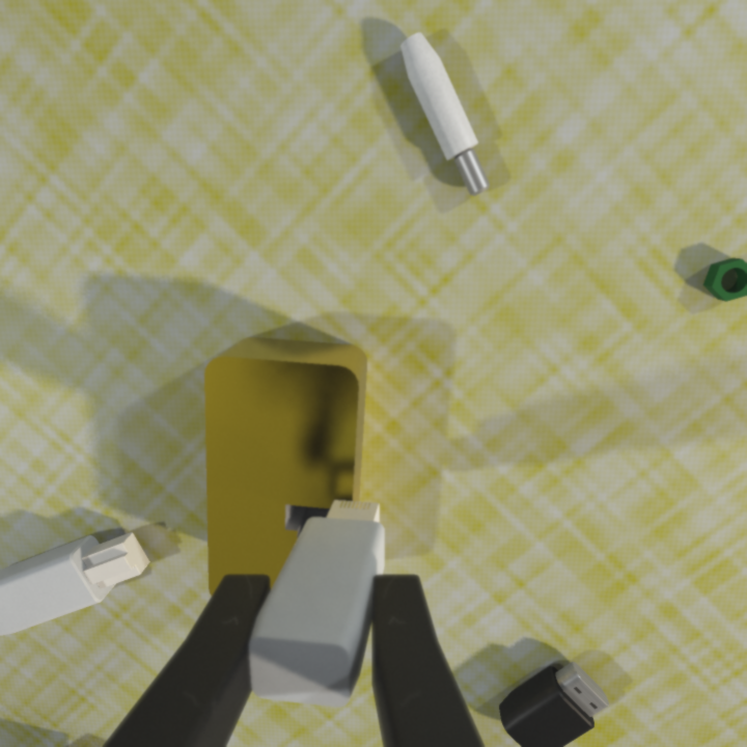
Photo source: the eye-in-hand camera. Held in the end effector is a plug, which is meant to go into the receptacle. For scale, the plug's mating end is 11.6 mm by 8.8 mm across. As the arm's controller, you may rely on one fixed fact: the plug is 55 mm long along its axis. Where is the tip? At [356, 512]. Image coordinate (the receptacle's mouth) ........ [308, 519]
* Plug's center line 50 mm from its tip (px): [306, 652]
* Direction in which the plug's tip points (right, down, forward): [0.14, -0.25, 0.96]
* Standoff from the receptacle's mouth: 1.6 mm
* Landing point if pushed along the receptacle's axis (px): [357, 509]

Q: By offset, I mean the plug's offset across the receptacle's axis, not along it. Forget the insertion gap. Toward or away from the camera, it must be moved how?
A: Away from the camera

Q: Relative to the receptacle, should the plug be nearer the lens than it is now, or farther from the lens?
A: Farther

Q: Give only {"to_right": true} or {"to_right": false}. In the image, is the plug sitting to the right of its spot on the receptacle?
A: {"to_right": true}

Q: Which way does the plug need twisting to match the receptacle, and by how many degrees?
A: Clockwise, 4°

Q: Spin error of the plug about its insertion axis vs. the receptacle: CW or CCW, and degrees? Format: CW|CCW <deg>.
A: CCW 4

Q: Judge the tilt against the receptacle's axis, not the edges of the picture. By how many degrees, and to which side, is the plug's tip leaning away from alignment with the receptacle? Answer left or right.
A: 4 degrees, right
